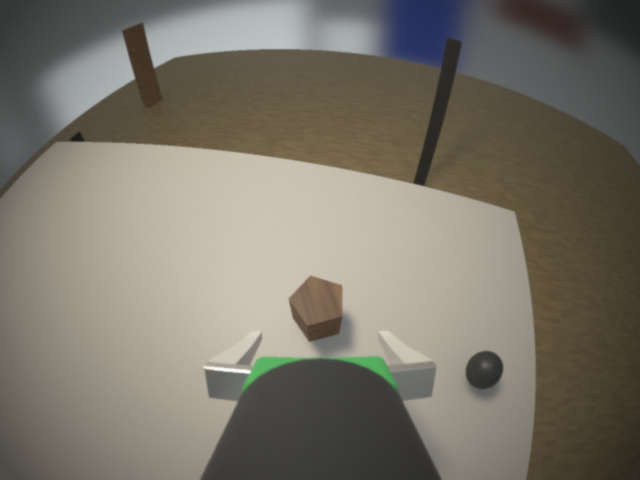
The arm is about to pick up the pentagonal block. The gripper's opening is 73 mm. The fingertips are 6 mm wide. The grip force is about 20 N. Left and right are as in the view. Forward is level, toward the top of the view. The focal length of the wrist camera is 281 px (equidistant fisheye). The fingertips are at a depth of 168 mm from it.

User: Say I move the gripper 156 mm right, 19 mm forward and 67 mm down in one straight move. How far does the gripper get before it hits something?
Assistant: All the way

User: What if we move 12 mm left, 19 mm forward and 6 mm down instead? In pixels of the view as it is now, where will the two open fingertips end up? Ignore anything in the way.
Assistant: (248, 311) and (355, 311)

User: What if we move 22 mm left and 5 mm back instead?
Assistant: (228, 340) and (344, 343)

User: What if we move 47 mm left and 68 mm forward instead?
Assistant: (213, 248) and (305, 249)

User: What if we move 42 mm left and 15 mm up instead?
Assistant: (192, 322) and (310, 327)
